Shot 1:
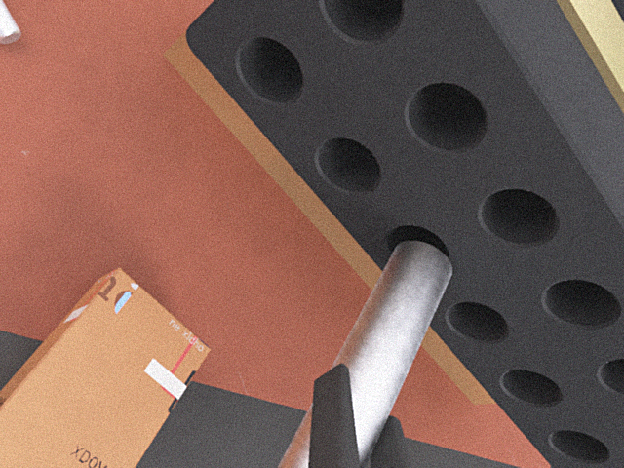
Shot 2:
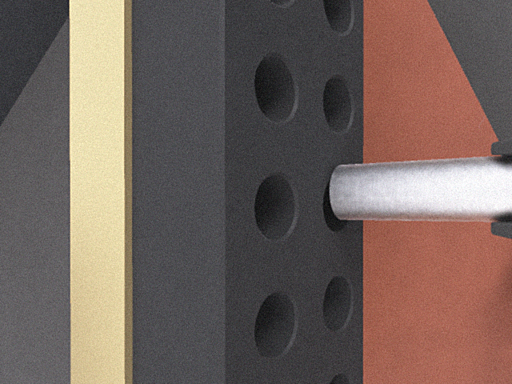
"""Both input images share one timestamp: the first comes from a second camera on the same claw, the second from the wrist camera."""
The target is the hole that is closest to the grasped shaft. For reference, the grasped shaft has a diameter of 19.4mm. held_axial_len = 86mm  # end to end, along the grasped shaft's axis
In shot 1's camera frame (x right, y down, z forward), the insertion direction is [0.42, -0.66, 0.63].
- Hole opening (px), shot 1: (415, 250)
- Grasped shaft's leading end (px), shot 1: (422, 262)
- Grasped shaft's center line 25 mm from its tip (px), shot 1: (392, 324)
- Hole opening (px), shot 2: (339, 204)
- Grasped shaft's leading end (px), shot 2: (341, 192)
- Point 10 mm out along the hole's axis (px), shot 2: (364, 205)
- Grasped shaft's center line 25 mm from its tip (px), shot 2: (413, 190)
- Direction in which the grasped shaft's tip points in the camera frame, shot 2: [-0.82, 0.02, 0.58]
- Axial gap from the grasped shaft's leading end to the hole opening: 1.1 mm
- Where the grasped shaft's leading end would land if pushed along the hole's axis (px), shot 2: (339, 192)
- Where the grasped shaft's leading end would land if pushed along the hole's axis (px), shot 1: (423, 259)
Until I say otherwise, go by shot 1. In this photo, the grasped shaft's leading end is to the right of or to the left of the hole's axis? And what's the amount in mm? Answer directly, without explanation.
Right, 3.4 mm
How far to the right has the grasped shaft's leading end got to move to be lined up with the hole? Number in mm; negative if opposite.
-3.4
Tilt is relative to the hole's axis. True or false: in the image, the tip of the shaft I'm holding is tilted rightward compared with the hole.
True
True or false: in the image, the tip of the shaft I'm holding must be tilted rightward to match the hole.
False
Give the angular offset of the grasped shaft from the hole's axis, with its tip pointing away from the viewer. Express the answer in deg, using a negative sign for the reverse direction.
-5
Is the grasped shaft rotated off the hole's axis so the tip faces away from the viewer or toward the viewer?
Toward
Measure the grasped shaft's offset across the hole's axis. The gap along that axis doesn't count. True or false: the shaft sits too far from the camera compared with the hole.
True
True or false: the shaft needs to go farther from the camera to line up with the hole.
False
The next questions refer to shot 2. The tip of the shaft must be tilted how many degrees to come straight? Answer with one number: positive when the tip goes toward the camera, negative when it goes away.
-5°
